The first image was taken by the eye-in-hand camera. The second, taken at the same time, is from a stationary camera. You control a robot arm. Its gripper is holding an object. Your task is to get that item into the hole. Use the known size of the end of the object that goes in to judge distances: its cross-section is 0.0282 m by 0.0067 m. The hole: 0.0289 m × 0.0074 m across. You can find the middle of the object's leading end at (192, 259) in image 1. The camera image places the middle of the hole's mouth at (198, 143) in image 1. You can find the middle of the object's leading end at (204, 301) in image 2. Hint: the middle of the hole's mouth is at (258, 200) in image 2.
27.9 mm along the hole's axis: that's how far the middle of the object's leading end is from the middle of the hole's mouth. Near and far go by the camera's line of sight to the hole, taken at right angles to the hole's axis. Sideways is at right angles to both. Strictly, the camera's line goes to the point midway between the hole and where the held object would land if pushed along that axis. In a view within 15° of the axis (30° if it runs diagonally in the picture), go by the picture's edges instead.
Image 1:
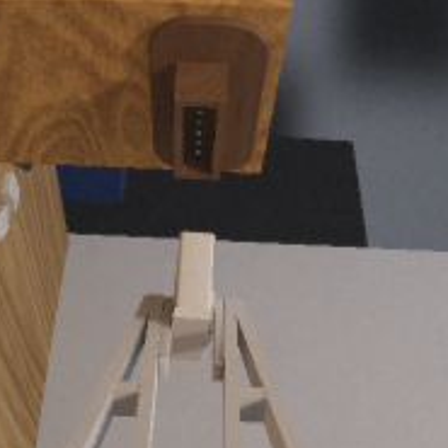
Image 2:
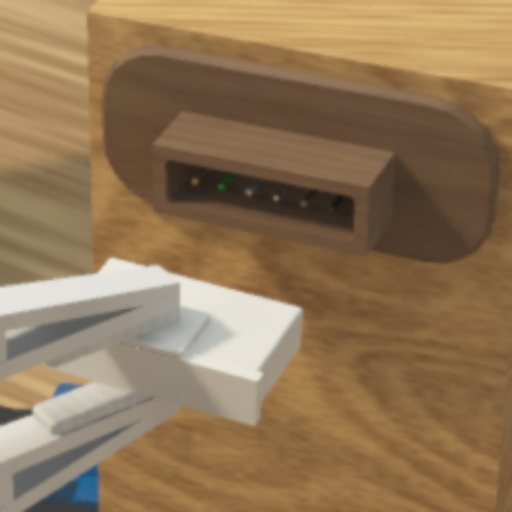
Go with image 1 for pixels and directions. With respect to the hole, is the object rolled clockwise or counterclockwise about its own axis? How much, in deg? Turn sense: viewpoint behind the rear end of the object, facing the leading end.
Clockwise, 3 deg
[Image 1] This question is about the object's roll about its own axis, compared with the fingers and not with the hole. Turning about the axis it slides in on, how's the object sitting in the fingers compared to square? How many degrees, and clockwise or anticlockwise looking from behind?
3 degrees clockwise
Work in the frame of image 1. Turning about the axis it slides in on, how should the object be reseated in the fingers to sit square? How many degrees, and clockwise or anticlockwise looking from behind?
3 degrees anticlockwise
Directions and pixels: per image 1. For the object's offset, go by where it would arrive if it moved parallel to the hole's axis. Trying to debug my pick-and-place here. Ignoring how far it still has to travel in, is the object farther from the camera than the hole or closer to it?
Farther
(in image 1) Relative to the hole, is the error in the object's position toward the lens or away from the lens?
Away from the lens
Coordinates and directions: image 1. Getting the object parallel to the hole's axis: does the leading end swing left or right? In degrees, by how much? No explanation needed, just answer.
Left, 1 deg
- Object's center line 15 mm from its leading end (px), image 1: (188, 325)
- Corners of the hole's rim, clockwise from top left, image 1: (182, 105), (217, 107), (212, 175), (182, 174)
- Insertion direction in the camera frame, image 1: [0.03, -0.90, 0.43]
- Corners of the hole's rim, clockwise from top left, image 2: (165, 158), (355, 197), (353, 242), (165, 203)
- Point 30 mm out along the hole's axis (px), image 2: (174, 304)
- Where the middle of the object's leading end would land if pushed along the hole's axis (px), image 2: (281, 204)
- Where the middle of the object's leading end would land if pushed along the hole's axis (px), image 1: (198, 151)
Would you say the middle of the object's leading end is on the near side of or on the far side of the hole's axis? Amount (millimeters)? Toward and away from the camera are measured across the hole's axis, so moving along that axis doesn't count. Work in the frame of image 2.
Near side, 2 mm
